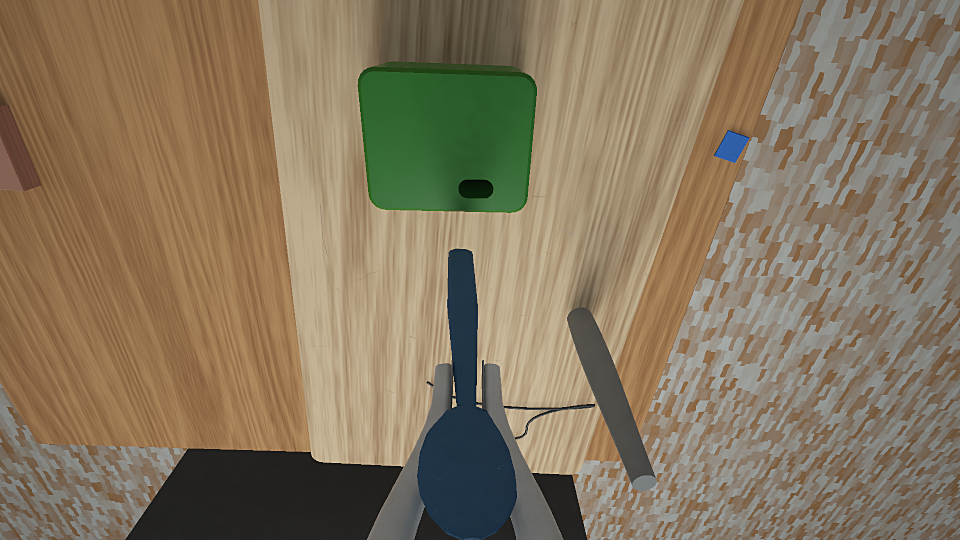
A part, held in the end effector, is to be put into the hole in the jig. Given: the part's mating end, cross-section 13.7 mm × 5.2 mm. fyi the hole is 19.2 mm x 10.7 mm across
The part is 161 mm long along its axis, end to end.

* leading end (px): (460, 251)
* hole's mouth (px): (475, 189)
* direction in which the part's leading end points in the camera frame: [-0.07, -0.45, 0.89]
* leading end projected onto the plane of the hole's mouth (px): (460, 246)
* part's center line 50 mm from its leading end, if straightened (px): (458, 298)
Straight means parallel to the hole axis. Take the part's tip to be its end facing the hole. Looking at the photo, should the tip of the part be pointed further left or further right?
It should be pointed further right.
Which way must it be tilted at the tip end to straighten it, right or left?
right
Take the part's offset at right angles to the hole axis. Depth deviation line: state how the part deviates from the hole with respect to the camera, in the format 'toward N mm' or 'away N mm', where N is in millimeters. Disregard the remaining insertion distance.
away 34.3 mm
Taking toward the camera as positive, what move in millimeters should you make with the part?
34.3 mm
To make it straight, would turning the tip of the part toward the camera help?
Yes
